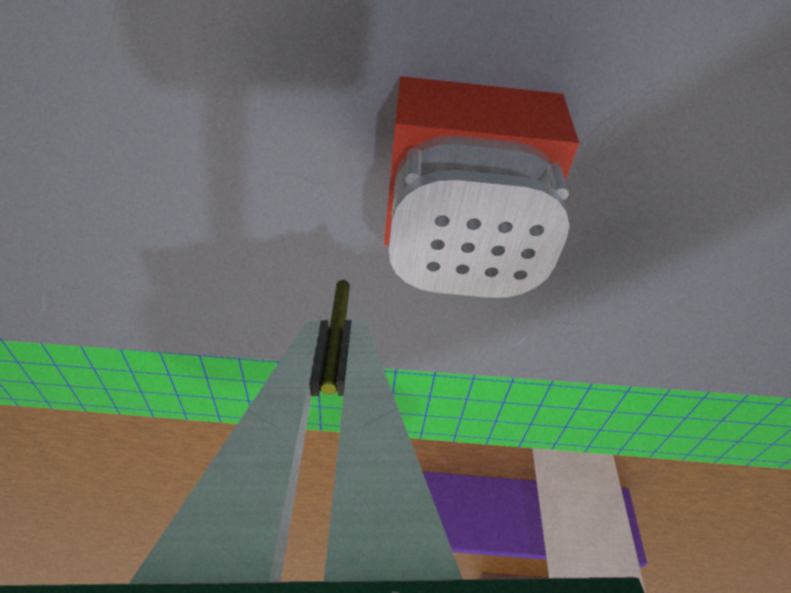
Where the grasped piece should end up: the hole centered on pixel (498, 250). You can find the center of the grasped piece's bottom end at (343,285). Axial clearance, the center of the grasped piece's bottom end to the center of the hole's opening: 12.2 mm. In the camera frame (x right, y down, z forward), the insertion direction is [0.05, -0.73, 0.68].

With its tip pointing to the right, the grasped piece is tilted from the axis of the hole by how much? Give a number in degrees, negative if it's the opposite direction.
-4
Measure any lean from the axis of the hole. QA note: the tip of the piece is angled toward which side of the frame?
Left
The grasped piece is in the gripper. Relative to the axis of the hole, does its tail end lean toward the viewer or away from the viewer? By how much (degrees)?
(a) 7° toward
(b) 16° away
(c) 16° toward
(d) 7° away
c
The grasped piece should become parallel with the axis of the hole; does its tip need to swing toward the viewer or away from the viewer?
Toward
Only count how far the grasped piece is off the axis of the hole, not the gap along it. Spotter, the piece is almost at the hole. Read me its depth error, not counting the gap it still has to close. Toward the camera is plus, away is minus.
-7 mm
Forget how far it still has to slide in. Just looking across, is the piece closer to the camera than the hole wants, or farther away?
farther away
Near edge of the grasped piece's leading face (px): (342,280)
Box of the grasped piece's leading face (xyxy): [337, 280, 348, 289]
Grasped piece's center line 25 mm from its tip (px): (337,325)
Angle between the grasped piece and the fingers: 0°
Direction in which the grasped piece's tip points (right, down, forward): [-0.01, -0.52, 0.85]
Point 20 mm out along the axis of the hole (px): (502,292)
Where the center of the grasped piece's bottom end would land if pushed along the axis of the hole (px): (346,261)
